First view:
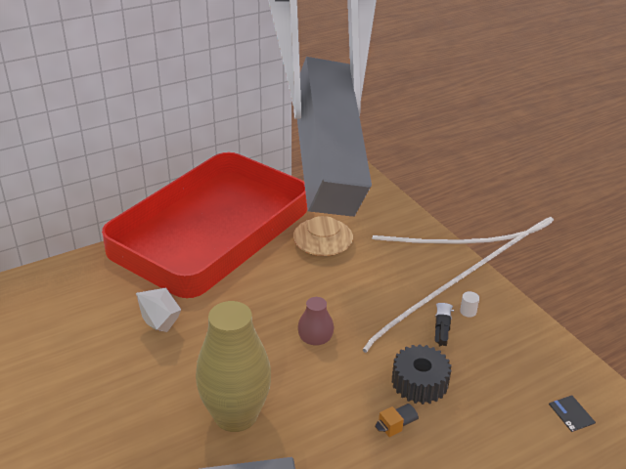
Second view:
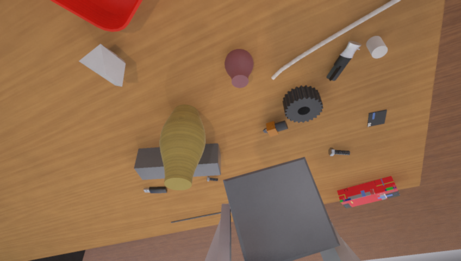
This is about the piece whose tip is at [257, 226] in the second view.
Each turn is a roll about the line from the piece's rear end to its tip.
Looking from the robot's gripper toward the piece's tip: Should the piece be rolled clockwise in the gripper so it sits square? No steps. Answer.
yes

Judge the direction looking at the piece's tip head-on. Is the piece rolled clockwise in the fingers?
yes
